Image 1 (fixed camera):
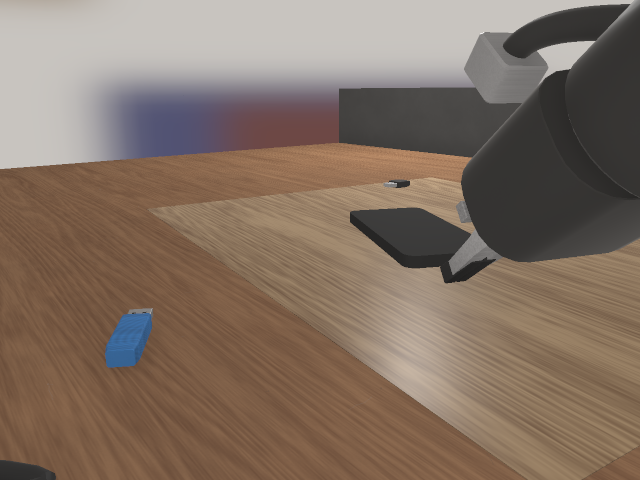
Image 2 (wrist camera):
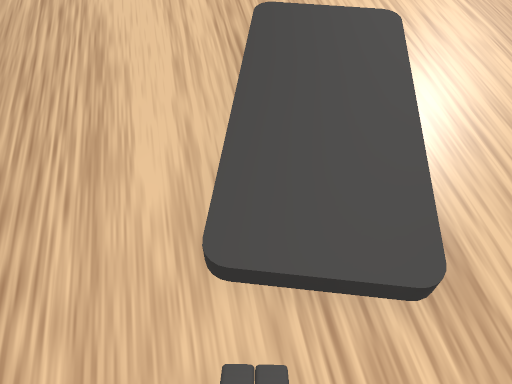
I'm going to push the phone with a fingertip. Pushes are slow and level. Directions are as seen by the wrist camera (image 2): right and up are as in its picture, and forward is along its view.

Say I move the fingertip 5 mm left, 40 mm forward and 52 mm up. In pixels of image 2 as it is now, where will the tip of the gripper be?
[241, 182]

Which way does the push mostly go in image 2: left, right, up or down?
up

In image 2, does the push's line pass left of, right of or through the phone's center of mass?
Left of it

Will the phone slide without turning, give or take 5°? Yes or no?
No
